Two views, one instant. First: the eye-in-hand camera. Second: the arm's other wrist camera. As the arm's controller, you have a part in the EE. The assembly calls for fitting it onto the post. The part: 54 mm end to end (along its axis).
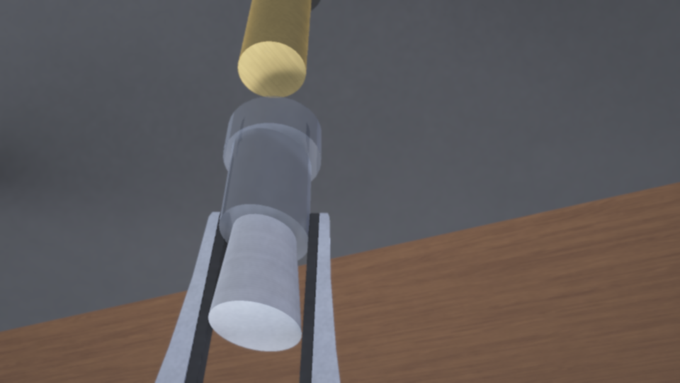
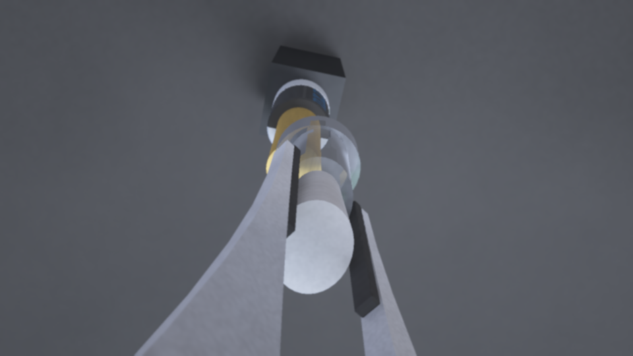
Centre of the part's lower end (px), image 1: (275, 132)
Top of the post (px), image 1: (272, 71)
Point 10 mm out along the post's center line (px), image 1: (268, 95)
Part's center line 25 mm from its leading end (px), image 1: (267, 207)
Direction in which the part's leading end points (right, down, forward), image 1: [-0.01, -0.73, 0.69]
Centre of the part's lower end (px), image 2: (317, 155)
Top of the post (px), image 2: (293, 169)
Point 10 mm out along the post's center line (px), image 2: (292, 181)
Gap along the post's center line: 10.8 mm
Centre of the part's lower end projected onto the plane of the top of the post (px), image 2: (317, 144)
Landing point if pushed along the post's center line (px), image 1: (278, 105)
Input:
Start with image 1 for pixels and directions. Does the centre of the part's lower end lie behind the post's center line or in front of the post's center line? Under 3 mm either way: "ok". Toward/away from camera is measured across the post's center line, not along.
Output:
Behind
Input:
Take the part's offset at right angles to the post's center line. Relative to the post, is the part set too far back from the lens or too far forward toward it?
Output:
Too far back from the lens, 10.5 mm.
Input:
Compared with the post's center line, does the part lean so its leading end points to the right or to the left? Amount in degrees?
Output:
Left, 1 deg
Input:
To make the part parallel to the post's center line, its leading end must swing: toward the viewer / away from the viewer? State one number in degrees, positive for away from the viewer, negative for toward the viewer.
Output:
0
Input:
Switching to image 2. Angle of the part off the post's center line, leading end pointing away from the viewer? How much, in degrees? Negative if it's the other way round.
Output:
0
